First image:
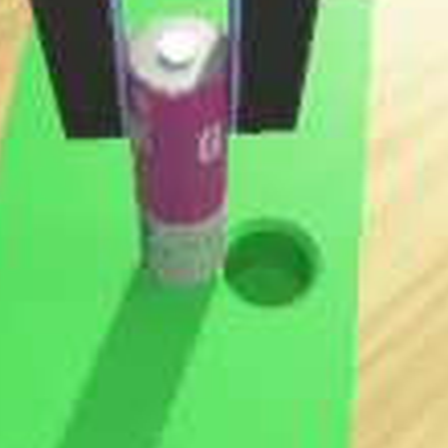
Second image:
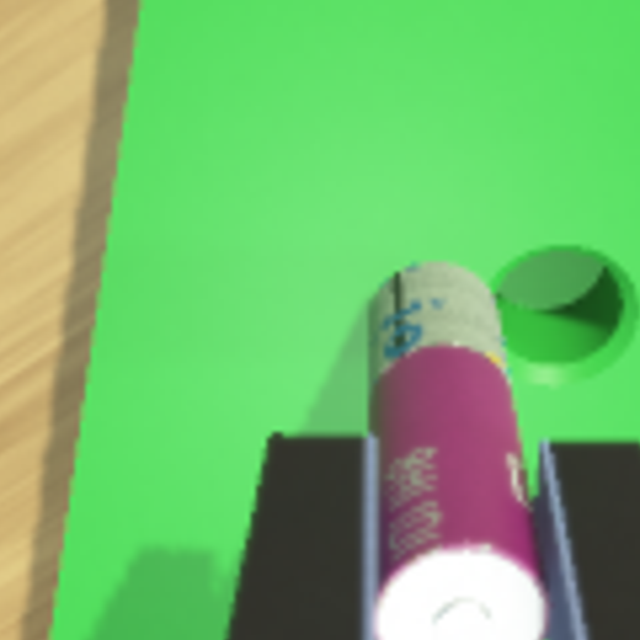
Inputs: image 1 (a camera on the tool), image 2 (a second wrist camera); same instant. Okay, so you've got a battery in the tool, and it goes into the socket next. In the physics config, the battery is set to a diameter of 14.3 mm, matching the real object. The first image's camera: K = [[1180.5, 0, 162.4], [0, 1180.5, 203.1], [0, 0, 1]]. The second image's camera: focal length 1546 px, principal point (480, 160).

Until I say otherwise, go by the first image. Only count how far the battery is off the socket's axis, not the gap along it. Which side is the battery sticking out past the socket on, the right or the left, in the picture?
left
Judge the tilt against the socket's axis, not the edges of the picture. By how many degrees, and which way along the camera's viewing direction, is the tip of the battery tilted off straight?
2° toward the camera
